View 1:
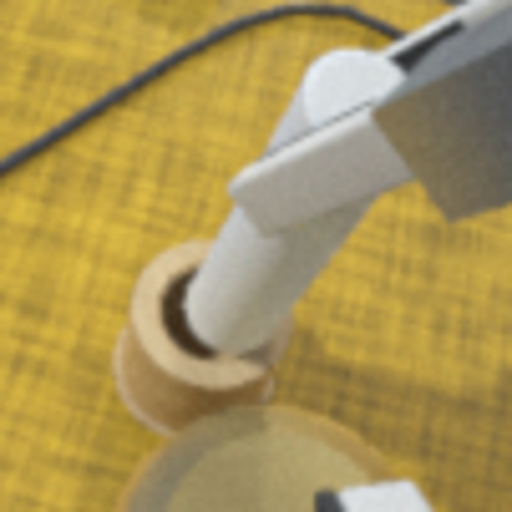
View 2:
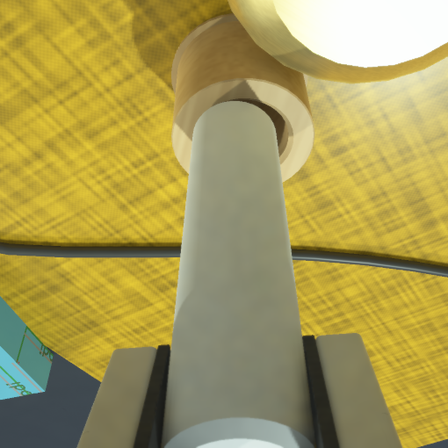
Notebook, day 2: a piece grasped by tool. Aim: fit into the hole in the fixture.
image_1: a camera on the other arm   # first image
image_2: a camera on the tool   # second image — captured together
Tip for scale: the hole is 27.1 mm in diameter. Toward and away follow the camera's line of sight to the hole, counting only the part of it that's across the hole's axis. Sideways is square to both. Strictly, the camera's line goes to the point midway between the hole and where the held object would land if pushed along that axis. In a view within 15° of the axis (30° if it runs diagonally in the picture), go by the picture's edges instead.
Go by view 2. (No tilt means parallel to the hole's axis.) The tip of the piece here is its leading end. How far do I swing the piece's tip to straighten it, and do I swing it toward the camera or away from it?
6.7°, toward the camera

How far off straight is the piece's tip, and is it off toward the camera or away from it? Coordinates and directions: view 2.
6.7°, away from the camera

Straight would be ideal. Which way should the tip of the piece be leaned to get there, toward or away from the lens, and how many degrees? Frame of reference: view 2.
Toward the lens, 6.7°

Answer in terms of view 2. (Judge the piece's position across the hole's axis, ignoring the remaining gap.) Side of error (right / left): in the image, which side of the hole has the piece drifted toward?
Left

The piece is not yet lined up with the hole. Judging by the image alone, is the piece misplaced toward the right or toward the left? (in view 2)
Toward the left

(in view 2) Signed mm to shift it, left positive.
-2.5 mm

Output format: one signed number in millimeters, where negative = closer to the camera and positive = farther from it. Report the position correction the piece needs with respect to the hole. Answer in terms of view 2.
3.3

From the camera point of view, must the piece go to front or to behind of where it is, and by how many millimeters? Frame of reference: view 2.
To behind, 3.3 mm
